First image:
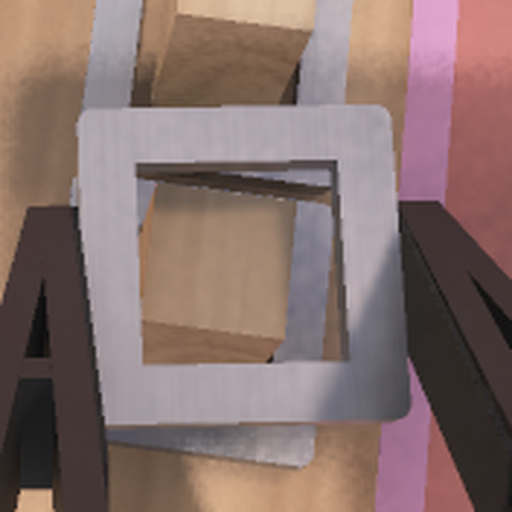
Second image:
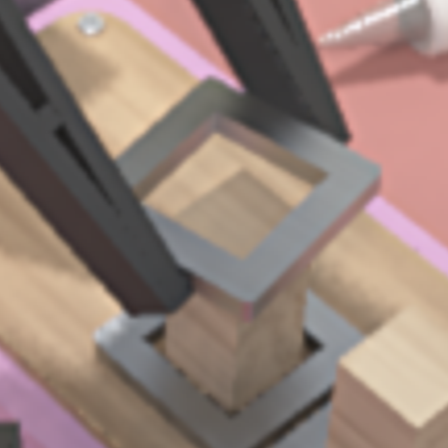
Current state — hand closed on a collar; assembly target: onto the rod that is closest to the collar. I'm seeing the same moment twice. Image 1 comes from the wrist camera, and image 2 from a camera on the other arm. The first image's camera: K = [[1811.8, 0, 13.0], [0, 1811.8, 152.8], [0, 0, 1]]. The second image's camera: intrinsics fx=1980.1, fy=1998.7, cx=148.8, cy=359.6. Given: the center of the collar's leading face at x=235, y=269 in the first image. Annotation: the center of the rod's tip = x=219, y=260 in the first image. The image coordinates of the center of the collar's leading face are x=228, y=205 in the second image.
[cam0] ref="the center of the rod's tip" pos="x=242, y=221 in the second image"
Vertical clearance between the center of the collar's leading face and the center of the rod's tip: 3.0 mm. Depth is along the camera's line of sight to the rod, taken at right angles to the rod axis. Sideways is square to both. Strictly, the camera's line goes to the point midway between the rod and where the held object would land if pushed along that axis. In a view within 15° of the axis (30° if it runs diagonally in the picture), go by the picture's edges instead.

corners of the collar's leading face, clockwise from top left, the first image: x=75, y=120, x=380, y=115, x=402, y=423, x=83, y=429
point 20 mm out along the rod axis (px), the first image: x=249, y=204
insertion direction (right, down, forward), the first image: [-0.01, 0.29, 0.96]
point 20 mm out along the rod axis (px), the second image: x=249, y=114
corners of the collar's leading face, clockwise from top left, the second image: x=71, y=220, x=209, y=94, x=384, y=190, x=250, y=326
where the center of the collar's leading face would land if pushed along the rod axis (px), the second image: x=227, y=220
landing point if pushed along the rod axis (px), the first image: x=231, y=276
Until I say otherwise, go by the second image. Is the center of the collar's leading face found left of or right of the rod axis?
left
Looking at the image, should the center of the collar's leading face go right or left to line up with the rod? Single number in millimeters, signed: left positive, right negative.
-1.9
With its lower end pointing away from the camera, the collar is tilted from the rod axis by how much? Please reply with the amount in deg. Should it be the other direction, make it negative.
-2
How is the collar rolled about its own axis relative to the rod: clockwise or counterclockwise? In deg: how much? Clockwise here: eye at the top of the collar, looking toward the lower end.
counterclockwise, 9°
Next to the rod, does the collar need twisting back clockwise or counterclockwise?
clockwise
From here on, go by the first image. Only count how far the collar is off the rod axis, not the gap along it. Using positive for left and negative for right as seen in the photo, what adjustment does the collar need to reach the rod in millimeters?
+1.7 mm
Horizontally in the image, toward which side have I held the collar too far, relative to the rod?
The right.
